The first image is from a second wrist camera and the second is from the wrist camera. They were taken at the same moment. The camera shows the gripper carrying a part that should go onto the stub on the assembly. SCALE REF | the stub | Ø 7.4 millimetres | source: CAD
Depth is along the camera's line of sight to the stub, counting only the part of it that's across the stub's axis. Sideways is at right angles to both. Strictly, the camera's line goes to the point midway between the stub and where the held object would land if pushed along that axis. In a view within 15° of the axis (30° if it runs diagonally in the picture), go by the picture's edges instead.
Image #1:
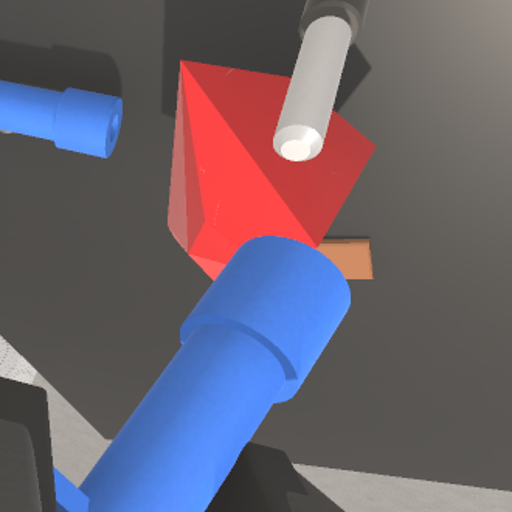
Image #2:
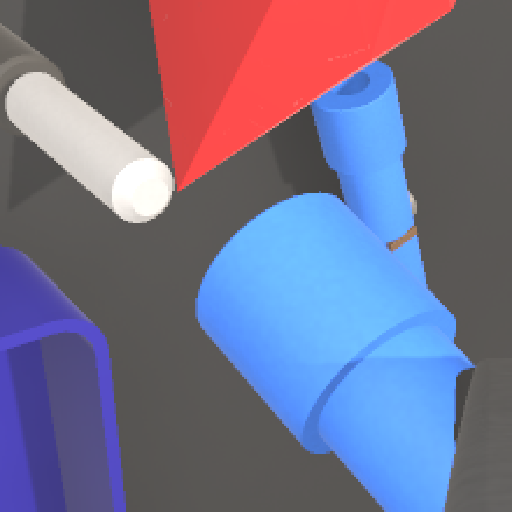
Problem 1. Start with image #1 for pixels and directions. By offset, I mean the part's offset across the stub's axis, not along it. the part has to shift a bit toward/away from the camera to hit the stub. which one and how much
toward, 1.1 mm

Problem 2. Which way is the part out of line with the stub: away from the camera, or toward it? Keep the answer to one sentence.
It is out of line away from the camera.

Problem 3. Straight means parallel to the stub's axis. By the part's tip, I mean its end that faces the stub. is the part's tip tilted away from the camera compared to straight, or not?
yes

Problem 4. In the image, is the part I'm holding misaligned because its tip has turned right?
Yes

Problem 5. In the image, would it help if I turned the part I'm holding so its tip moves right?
No

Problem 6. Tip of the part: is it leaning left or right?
Right.

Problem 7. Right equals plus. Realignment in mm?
-4.1 mm

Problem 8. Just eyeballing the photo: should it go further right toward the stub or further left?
It should go further left.
